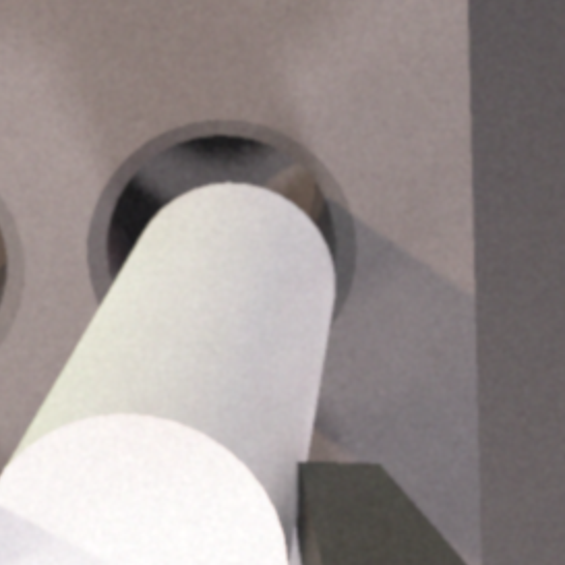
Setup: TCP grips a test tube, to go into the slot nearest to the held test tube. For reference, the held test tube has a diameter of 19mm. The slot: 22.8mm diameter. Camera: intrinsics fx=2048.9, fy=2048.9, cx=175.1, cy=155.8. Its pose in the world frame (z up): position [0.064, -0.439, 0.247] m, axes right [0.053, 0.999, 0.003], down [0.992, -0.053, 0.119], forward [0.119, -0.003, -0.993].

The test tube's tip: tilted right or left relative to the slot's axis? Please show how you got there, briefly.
Tip at (233, 280)
50 mm back along its center line: (168, 459)
If it were straight, that would be at (258, 464)
The difference has a component of 90.1 px left
At about 14.35 px/mm, that's 90.1 / 14.35 = 6.3 mm
Its back end leans asin(6.3 / 50) = 7° that way, so its tip points right
=> right
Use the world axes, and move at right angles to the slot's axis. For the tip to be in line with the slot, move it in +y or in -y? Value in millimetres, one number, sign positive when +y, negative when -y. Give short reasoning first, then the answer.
Move right ≈ -0.8 mm, along [0.05, 1.00, 0.00]
Move down in the image ≈ -0.4 mm, along [1.00, -0.05, -0.08]
y: -0.8 × 1.0 + -0.4 × -0.05 = -0.8 mm
=> -0.8
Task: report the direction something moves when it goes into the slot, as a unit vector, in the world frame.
[-0.08, 0.00, -1.00]
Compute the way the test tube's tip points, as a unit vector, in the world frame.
[-0.07, 0.13, -0.99]
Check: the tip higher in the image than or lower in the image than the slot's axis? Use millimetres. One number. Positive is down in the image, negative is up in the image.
+0.4
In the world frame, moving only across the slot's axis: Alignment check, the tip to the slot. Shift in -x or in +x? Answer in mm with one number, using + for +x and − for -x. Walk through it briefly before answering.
Move right ≈ -0.8 mm, along [0.05, 1.00, 0.00]
Move down in the image ≈ -0.4 mm, along [1.00, -0.05, -0.08]
x: -0.8 × 0.05 + -0.4 × 1.0 = -0.4 mm
=> -0.4
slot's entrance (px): (221, 252)
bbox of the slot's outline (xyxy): [106, 138, 337, 363]
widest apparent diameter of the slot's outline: 232 px
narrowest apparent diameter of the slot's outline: 223 px
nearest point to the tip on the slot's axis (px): (224, 276)
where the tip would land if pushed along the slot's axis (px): (230, 255)
